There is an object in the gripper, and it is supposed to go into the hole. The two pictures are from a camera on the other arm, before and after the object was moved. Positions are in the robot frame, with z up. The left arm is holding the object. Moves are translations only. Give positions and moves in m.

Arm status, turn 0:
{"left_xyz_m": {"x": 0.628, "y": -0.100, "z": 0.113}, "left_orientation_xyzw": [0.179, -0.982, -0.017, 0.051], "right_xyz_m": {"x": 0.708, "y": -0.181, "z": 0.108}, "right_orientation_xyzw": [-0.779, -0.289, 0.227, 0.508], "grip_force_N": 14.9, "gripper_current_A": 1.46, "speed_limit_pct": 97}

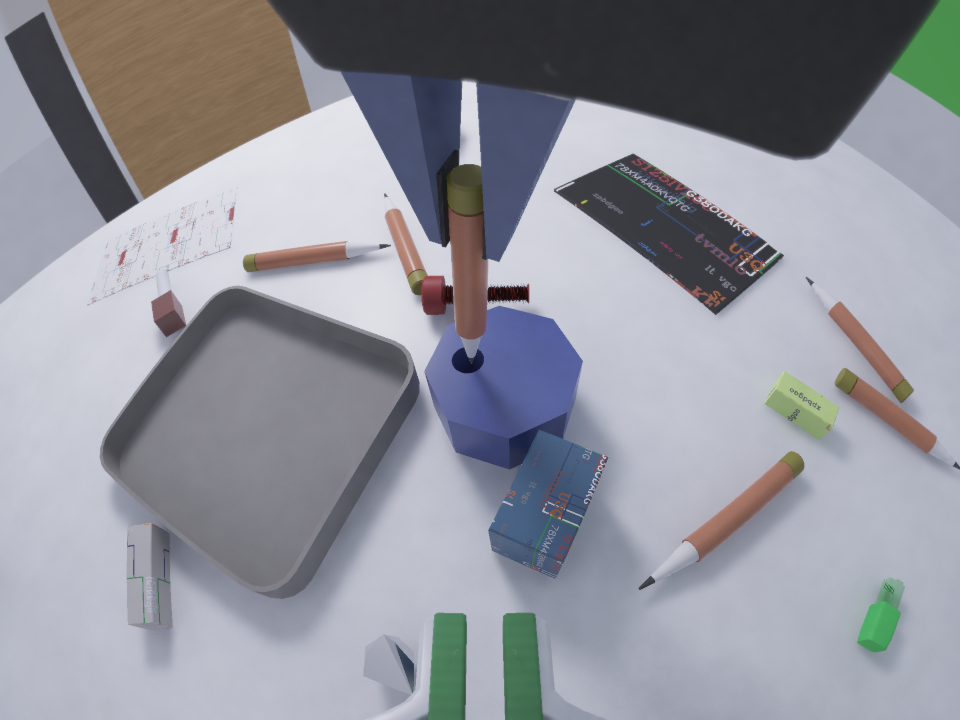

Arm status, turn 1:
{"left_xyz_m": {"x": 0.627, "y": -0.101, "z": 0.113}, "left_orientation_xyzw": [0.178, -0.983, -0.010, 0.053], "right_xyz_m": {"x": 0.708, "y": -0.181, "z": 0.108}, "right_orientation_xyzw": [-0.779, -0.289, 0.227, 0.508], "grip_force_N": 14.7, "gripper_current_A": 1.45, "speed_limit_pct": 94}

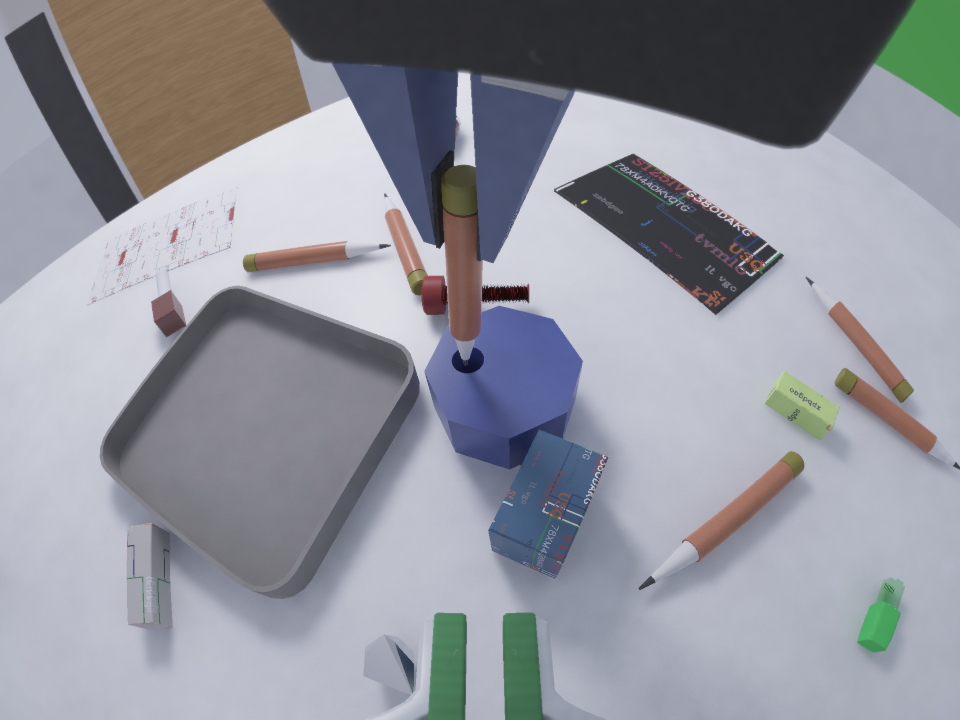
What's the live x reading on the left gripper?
0.627 m
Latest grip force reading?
14.7 N
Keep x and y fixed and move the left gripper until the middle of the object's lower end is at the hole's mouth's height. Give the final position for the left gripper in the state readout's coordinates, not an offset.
{"x": 0.627, "y": -0.101, "z": 0.113}
